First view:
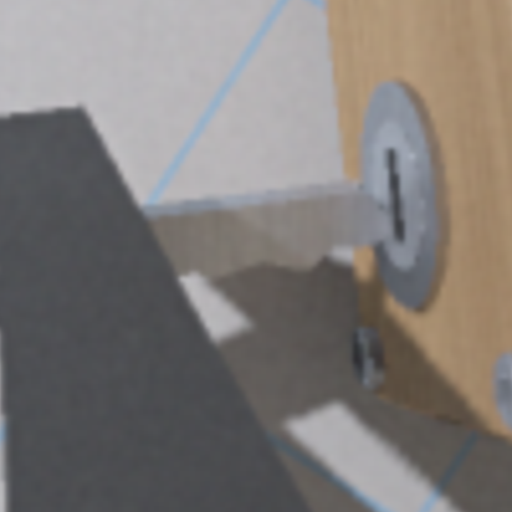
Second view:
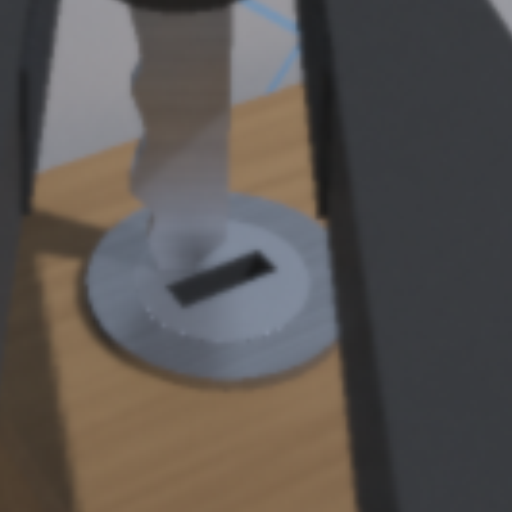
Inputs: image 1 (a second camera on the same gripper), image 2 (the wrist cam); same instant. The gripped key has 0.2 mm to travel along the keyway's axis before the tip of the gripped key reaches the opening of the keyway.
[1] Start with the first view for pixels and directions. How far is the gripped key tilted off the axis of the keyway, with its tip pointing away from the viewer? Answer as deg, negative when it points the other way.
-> 0.0
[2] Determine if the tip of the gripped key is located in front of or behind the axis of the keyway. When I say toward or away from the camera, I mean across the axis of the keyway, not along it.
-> behind
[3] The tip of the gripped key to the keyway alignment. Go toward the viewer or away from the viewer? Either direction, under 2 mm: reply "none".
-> toward
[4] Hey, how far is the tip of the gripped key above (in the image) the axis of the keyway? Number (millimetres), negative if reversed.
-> -2.4
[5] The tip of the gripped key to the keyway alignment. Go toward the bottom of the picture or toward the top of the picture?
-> up
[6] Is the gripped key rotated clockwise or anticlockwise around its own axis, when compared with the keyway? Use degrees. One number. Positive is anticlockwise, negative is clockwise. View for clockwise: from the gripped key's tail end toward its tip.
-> -31.0
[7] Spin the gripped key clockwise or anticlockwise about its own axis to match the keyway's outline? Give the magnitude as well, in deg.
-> anticlockwise, 31.0°
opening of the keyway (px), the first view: (396, 195)
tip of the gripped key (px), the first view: (385, 220)
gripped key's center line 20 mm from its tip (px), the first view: (189, 244)
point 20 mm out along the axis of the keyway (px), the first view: (194, 217)
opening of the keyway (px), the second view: (221, 278)
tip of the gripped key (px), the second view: (174, 259)
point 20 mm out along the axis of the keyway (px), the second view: (228, 73)
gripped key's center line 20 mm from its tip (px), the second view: (177, 56)
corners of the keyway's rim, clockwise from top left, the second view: (164, 286), (258, 249), (278, 270), (183, 309)
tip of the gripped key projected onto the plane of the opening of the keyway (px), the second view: (174, 261)
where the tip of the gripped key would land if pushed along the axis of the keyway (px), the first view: (386, 220)
